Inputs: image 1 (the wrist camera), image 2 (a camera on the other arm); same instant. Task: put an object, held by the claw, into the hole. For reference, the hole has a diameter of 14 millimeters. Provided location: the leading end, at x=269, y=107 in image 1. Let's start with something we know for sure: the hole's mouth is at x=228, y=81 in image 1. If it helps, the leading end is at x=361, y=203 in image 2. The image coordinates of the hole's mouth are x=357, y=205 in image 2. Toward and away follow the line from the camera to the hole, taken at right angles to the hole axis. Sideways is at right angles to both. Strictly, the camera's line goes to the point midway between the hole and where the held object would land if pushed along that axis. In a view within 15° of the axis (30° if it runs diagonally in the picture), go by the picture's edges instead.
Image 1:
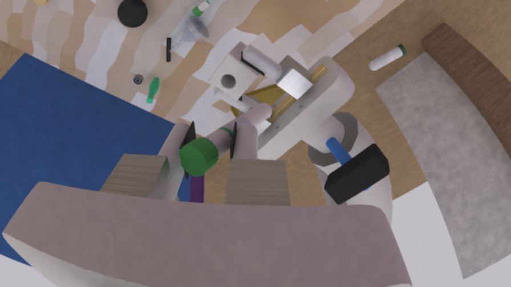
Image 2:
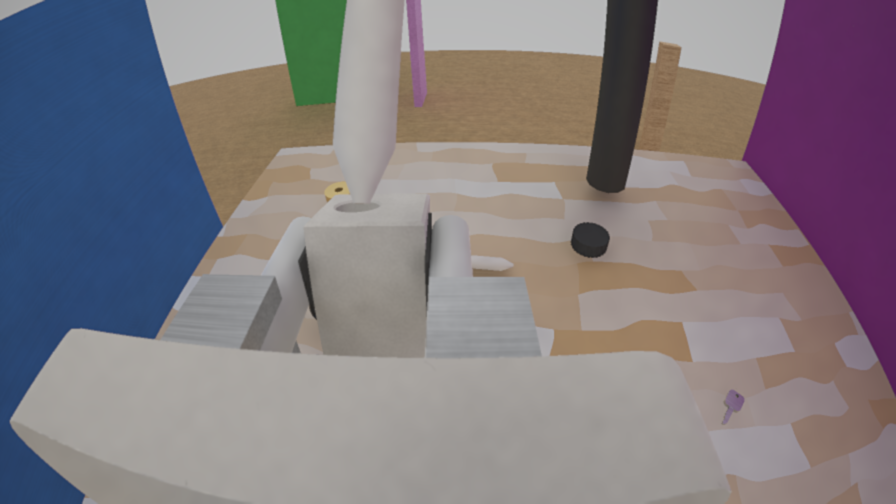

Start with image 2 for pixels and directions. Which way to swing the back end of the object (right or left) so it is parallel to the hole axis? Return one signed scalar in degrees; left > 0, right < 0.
6
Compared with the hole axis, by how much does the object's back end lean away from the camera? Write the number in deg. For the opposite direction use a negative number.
18
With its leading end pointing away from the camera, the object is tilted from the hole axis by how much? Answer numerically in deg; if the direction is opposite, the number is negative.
-18
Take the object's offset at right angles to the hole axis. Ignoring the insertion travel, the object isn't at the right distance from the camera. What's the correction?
Move it farther from the camera.
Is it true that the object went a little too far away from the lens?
No
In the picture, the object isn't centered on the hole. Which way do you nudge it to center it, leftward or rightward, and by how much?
Leftward, 1.1 mm
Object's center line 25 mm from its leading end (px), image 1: x=258, y=114
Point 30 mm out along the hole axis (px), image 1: x=218, y=95
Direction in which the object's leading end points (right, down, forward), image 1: [0.38, -0.36, 0.85]
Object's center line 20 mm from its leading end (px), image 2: x=366, y=110
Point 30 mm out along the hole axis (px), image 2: x=352, y=109
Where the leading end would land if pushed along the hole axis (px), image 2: x=365, y=256
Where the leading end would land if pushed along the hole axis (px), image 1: x=270, y=101
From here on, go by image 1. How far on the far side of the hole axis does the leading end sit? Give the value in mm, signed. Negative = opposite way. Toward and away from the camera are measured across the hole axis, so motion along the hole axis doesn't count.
1.8
